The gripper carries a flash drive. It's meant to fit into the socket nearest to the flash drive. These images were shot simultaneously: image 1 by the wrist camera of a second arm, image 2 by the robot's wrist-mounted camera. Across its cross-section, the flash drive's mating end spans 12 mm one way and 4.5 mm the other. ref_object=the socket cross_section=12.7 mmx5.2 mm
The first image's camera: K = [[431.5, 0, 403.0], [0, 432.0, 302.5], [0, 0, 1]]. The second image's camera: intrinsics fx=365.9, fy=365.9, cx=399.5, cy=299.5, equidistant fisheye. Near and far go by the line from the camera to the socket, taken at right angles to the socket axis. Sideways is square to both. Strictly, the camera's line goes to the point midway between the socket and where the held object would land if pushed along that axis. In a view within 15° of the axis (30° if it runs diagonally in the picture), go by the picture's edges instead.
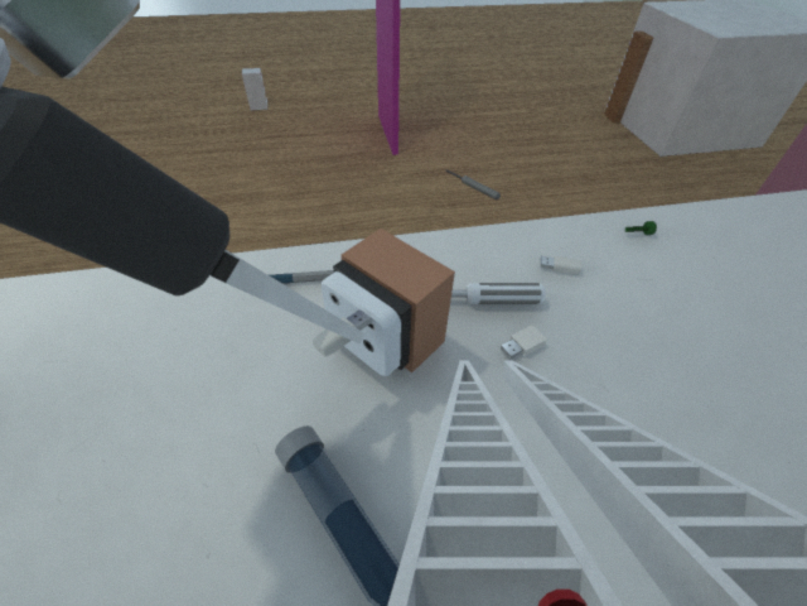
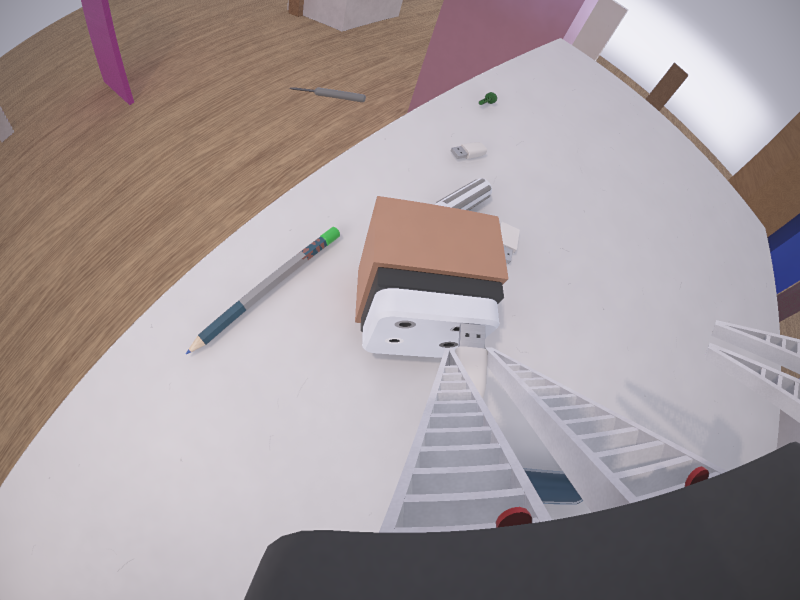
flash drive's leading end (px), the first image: (365, 315)
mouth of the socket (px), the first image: (366, 322)
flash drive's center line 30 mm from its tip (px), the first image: (326, 342)
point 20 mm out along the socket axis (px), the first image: (343, 341)
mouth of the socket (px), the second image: (465, 329)
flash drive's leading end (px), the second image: (472, 325)
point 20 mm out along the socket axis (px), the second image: (467, 368)
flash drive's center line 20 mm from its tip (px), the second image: (470, 366)
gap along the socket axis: 1 mm
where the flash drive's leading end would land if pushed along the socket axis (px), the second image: (472, 323)
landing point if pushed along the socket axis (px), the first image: (366, 314)

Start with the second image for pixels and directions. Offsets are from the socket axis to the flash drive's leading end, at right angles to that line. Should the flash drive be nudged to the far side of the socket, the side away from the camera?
Yes

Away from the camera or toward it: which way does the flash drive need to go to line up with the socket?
away

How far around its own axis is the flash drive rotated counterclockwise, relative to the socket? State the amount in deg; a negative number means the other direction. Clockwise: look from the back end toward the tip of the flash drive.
13

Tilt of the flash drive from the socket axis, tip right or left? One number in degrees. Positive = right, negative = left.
7

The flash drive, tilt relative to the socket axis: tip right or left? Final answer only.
right

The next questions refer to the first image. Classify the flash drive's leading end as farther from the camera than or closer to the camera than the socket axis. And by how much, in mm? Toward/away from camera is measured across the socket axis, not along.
closer, 7 mm
